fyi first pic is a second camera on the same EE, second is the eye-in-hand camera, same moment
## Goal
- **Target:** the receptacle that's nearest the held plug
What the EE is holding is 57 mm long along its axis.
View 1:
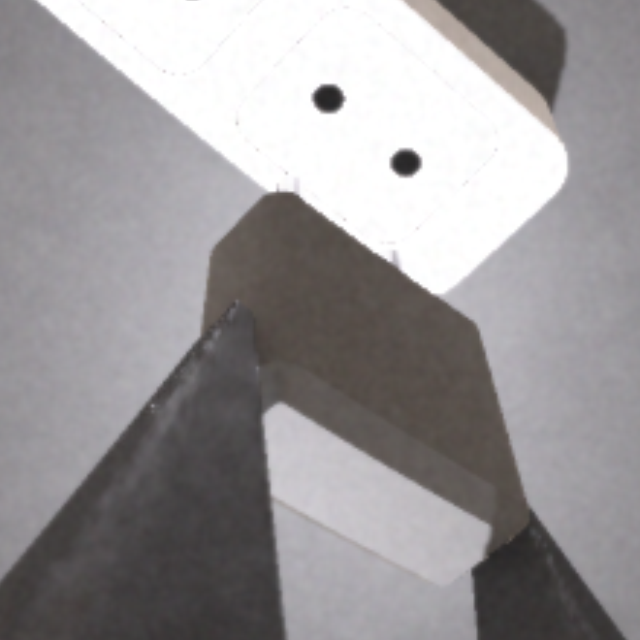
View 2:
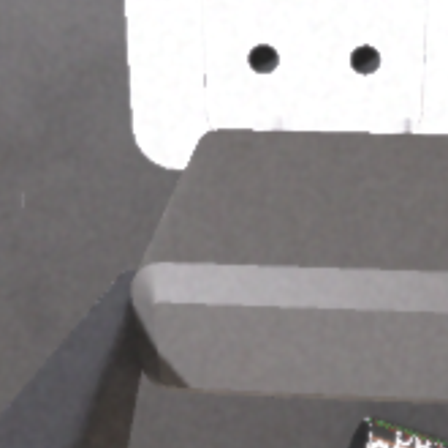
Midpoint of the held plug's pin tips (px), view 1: (341, 223)
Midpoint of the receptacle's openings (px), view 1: (367, 131)
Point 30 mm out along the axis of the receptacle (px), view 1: (366, 209)
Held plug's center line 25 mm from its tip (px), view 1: (350, 321)
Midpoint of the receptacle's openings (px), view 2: (314, 59)
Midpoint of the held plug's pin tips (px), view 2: (343, 128)
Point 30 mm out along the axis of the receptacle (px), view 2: (313, 109)
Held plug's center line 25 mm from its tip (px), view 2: (333, 202)
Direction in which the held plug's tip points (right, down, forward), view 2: [0.07, -0.51, 0.85]
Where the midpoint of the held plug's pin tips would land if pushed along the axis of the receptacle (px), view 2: (338, 58)
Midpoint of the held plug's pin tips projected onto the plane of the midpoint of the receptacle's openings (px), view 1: (348, 117)
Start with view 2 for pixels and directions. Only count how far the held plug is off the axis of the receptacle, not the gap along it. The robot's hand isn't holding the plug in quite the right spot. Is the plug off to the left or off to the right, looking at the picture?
It's off to the right.
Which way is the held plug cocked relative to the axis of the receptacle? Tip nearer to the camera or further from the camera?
Nearer
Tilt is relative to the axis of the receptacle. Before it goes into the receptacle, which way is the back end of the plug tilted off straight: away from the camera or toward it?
The back end is tilted 2° away from the camera.
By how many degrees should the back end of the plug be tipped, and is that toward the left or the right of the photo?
4°, toward the right.
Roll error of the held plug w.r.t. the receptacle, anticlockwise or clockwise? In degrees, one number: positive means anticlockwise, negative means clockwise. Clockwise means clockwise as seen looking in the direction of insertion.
0
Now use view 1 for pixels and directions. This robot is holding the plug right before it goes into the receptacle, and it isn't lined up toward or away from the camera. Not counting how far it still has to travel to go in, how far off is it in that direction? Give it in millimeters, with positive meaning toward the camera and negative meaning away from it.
+3 mm
